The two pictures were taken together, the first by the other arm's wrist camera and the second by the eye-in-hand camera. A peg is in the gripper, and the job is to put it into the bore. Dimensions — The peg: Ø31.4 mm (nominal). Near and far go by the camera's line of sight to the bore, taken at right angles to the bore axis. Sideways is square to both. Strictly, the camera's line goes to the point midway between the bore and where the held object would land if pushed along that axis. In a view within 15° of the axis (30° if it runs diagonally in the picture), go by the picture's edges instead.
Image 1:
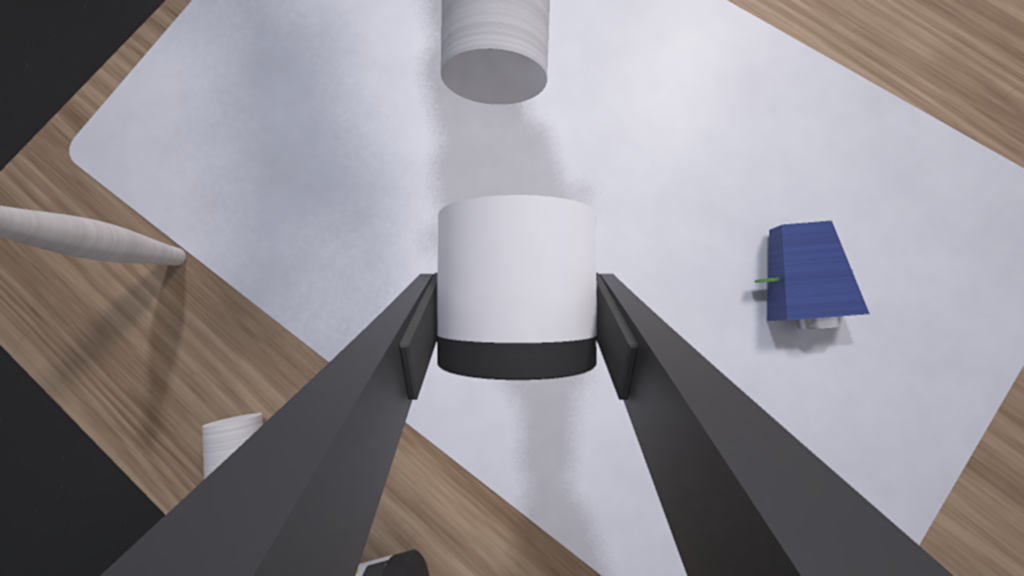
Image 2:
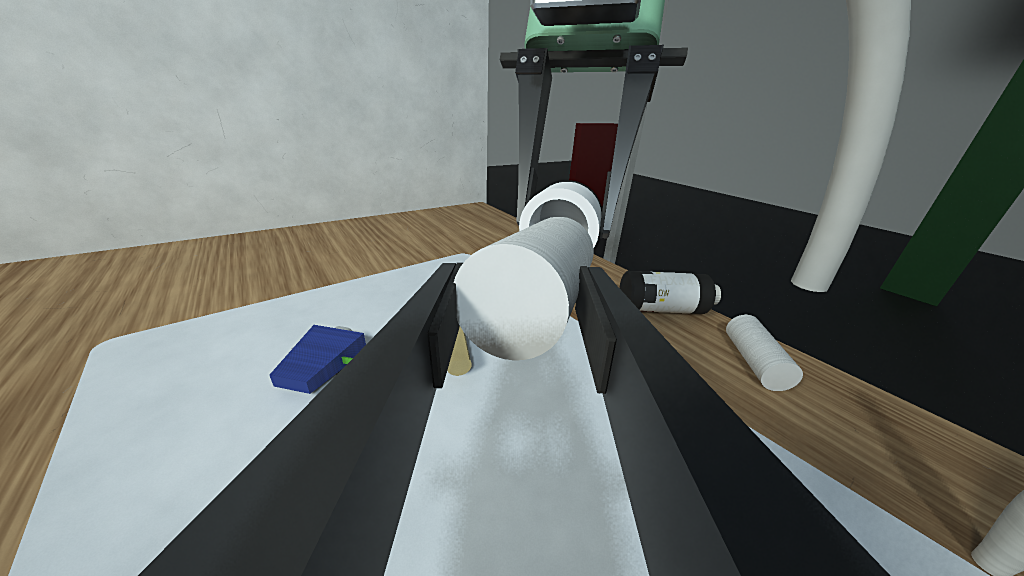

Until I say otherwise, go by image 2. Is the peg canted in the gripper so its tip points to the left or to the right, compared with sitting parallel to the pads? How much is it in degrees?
right, 16°

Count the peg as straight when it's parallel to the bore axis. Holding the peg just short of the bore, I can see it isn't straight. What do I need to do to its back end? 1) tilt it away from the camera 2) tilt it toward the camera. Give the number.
1

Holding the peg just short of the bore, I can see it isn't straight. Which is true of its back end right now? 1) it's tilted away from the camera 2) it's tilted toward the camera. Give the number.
2

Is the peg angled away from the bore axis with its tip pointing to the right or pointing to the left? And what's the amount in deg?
right, 4°

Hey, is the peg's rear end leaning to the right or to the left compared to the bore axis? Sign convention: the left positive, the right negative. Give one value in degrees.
4
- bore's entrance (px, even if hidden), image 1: [516, 217]
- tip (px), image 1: [494, 80]
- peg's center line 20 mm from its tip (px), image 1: [496, 9]
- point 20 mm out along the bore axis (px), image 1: [516, 150]
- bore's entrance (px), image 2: [557, 229]
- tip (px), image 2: [558, 251]
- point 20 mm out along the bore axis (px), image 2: [551, 238]
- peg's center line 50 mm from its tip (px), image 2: [531, 279]
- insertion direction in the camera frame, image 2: [0.27, -0.38, 0.89]
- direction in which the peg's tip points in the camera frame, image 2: [0.29, -0.28, 0.92]
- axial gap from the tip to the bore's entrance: 41 mm
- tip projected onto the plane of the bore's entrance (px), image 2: [569, 230]
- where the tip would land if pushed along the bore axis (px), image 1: [494, 218]

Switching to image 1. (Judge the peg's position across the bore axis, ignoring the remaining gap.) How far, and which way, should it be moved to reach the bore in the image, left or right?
7 mm right

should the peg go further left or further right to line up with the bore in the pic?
further right
